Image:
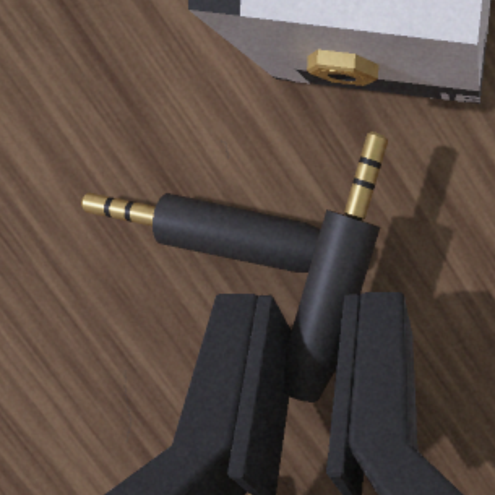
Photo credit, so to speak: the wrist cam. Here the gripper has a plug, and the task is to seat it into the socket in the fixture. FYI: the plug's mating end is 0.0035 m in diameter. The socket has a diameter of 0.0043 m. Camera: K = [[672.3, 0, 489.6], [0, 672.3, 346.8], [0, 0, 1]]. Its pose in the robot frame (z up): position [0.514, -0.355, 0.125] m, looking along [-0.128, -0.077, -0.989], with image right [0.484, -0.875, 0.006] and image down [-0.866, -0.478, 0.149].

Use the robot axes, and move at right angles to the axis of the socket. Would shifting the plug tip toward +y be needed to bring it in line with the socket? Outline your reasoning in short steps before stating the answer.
Move to the right ≈ -6.1 mm, along [0.38, -0.91, -0.19]
Move away from the viewer ≈ -7.4 mm, along [-0.07, 0.18, -0.98]
y: -6.1 × -0.91 + -7.4 × 0.18 = 4.2 mm
=> Yes

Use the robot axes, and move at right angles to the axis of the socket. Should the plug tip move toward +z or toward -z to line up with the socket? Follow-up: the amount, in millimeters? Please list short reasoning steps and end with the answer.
Move to the right ≈ -6.1 mm, along [0.38, -0.91, -0.19]
Move away from the viewer ≈ -7.4 mm, along [-0.07, 0.18, -0.98]
z: -6.1 × -0.19 + -7.4 × -0.98 = 8.4 mm
=> 8.4 mm +z

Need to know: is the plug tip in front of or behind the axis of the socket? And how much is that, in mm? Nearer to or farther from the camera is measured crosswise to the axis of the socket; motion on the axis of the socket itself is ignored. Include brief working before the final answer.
Tip at (378, 134), socket at (342, 77)
Gap along the axis ≈ 6.3 mm
Pushed straight in, it lands at (382, 93)
Its miss has a component of 10.1 px away from the viewer
Scale that way ≈ 1.36 px/mm
Offset = 10.1 / 1.36 = 7.4 mm
=> 7.4 mm behind

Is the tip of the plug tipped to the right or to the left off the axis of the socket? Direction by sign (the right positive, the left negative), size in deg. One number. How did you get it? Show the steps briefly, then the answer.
Tip at (378, 134)
30 mm back along its center line: (326, 311)
If it were straight, that would be at (363, 318)
The difference has a component of 37.1 px to the left
At about 6.12 px/mm, that's 37.1 / 6.12 = 6.1 mm
Its tail end leans asin(6.1 / 30) = 12° that way, so its tip points to the right
=> +12

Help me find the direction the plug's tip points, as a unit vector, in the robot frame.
[0.98, 0.18, 0.00]

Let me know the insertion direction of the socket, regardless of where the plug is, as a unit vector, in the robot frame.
[0.92, 0.38, 0.00]
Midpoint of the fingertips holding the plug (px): (319, 317)
